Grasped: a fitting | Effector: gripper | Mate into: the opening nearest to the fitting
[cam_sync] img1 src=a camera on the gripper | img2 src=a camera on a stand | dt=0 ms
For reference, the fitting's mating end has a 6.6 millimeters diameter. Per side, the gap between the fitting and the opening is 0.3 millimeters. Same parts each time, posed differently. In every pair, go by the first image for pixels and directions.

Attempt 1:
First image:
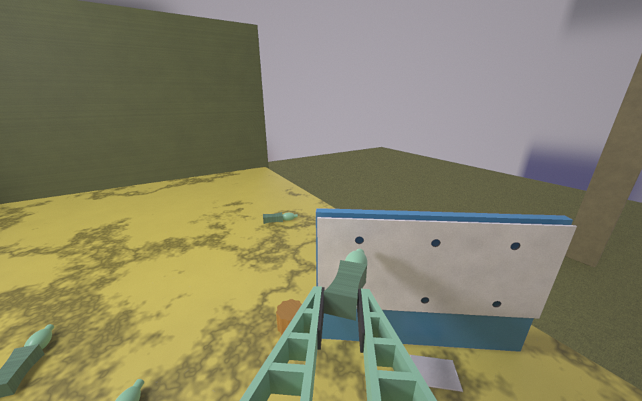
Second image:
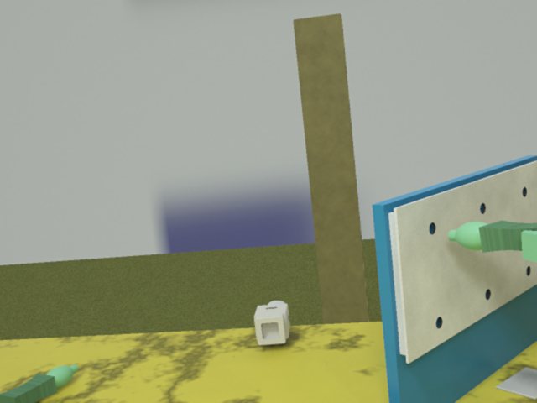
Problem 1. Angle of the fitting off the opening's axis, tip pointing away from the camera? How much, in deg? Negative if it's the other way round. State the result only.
9
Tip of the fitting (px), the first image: (360, 252)
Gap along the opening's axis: 13 mm

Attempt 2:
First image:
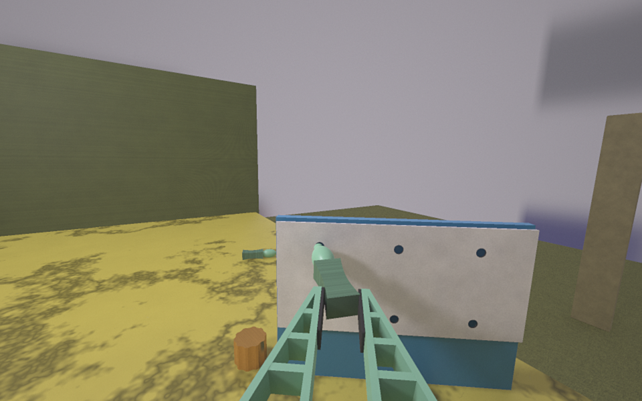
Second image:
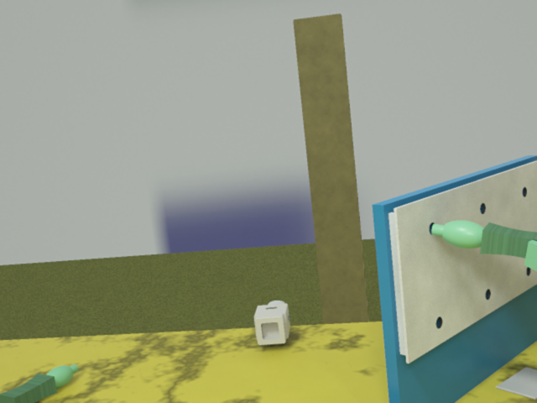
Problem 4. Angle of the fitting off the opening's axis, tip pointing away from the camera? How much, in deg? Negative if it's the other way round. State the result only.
-6
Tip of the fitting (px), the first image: (318, 247)
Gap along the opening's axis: 1 mm

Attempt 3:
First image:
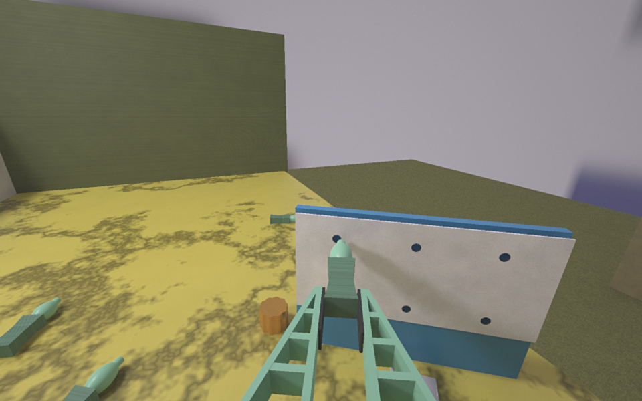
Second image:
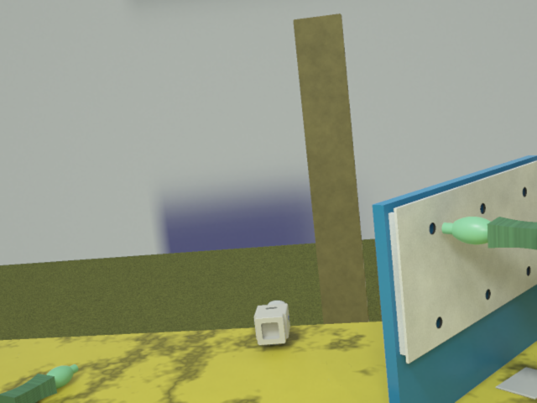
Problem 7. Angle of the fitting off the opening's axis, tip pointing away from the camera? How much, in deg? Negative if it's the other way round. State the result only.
-1
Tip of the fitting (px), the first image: (341, 243)
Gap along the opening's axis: 5 mm

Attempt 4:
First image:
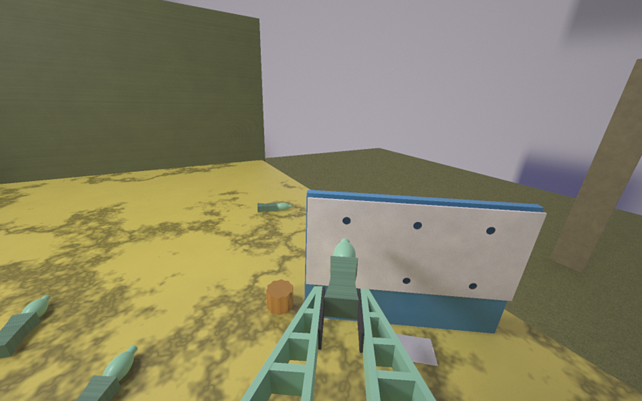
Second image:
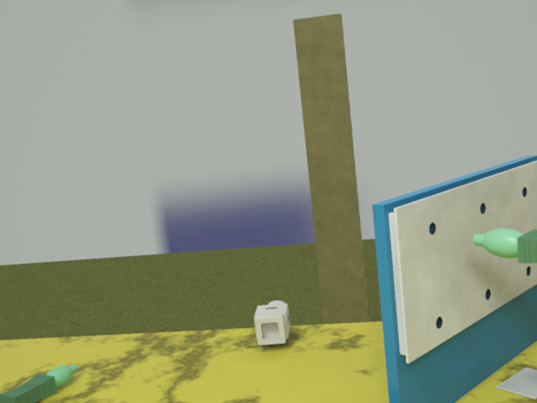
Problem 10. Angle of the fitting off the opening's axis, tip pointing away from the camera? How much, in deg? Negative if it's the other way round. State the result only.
-1
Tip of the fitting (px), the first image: (345, 241)
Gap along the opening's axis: 28 mm

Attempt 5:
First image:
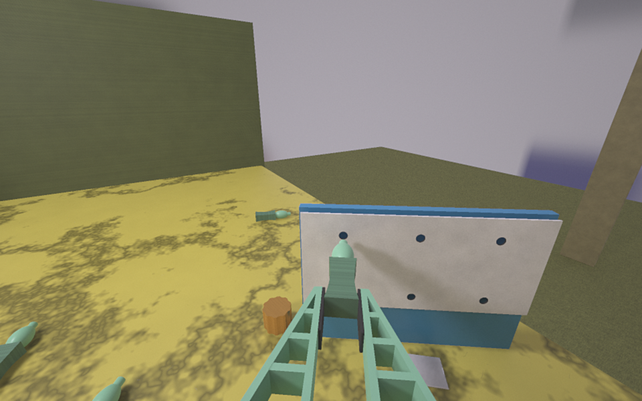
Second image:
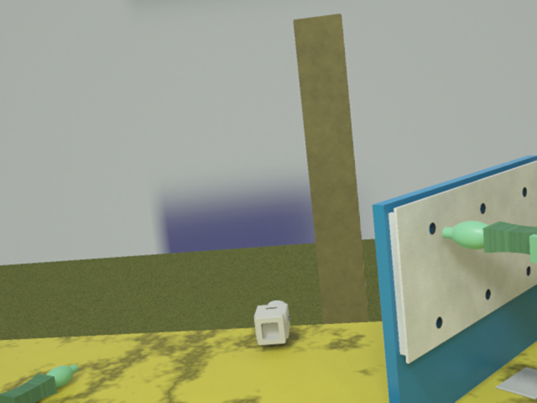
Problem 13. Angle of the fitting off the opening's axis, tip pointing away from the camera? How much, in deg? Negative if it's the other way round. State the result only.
0
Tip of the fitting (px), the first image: (343, 243)
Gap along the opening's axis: 8 mm

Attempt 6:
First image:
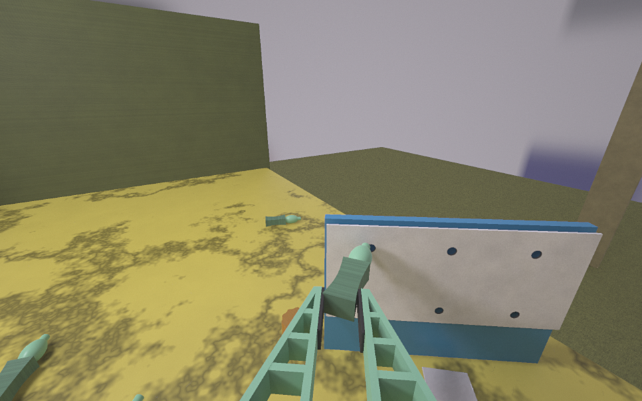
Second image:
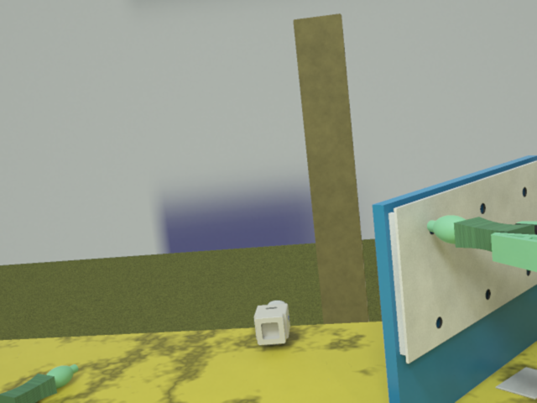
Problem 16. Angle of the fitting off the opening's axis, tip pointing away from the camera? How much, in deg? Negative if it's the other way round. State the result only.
4
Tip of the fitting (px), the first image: (365, 246)
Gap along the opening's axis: 2 mm
